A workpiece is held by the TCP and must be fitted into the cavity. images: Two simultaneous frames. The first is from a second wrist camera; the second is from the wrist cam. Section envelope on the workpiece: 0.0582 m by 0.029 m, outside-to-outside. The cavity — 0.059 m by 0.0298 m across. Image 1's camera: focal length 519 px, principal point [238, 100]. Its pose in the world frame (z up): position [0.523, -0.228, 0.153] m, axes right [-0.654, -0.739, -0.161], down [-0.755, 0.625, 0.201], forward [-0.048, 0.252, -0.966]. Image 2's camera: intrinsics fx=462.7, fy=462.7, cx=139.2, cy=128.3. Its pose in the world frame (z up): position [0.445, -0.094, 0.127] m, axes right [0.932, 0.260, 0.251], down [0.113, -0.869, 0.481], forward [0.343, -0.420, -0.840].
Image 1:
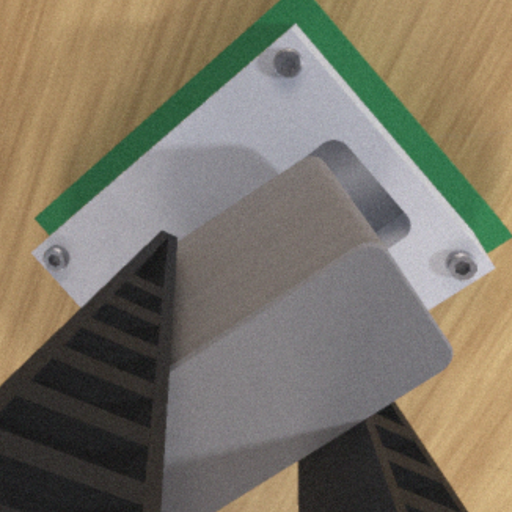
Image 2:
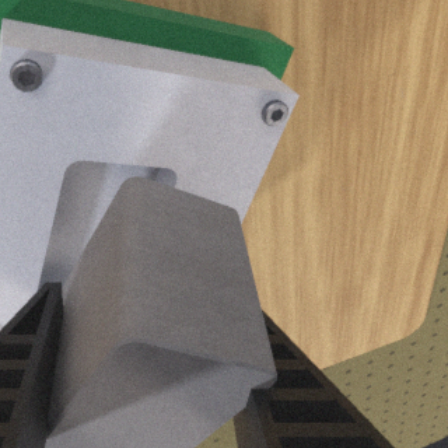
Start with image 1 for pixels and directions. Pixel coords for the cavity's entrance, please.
[281, 250]

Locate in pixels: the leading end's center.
[241, 267]

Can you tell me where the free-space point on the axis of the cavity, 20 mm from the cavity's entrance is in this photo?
[273, 296]

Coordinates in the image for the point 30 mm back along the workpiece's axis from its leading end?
[261, 364]

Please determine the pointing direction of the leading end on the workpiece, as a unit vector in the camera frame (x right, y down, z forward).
[-0.10, -0.25, 0.96]

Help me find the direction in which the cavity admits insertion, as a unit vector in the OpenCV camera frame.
[0.16, -0.20, 0.97]

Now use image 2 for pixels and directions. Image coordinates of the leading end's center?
[135, 267]

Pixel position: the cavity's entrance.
[100, 254]

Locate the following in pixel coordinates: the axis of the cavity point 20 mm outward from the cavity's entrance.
[115, 313]

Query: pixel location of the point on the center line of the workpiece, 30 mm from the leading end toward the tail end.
[134, 390]

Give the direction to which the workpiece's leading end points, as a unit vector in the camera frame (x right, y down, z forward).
[0.00, -0.58, 0.81]

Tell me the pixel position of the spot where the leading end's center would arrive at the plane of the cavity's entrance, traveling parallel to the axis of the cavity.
[125, 239]

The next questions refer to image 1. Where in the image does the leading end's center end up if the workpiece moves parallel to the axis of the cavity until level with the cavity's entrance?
[248, 245]

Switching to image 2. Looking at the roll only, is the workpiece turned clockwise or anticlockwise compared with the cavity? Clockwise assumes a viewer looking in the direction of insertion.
clockwise

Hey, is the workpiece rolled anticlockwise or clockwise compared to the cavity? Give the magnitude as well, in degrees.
clockwise, 8 degrees

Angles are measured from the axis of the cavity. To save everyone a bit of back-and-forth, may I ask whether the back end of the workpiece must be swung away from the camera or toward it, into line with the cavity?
Toward

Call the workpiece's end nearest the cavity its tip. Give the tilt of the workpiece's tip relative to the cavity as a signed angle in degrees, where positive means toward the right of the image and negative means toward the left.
+15°

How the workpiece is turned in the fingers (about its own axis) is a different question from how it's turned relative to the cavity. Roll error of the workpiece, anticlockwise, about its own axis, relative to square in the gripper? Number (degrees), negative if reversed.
-24

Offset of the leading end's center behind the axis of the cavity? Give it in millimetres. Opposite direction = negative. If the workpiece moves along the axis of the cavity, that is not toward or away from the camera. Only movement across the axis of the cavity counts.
-2.4

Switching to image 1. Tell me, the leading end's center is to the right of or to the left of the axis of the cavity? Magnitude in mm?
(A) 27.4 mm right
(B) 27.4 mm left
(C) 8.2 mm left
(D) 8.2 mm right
C
